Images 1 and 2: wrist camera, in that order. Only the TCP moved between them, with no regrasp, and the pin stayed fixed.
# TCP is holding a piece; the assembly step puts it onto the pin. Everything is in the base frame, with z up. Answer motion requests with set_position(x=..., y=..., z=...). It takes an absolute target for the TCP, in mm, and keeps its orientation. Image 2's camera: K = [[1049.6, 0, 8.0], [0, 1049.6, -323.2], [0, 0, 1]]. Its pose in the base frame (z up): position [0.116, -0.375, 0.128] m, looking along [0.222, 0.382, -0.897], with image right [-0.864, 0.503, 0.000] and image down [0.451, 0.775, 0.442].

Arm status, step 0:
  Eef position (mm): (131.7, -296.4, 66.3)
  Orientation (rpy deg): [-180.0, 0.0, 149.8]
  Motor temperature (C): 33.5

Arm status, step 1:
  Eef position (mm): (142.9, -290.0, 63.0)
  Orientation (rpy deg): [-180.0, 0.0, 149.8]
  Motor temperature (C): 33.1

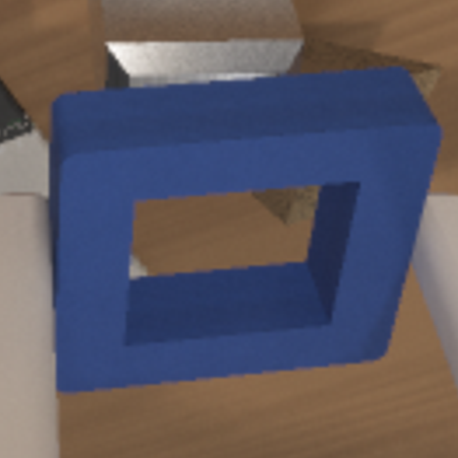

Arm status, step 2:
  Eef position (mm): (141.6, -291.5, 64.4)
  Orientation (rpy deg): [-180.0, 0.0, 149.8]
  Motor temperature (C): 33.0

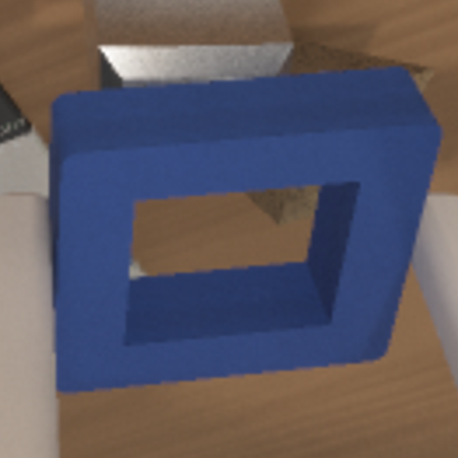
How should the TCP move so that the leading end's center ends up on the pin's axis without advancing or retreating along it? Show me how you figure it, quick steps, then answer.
Now at (141.6, -291.5, 64.4)
Move by (0.7, -0.4, 0.0)
x: 141.6 + 0.7 = 142.3
y: -291.5 - 0.4 = -291.9
z: 64.4 + 0.0 = 64.4
Final answer: set_position(x=142.3, y=-291.9, z=64.4)
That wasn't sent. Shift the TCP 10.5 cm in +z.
set_position(x=141.6, y=-291.5, z=169.4)
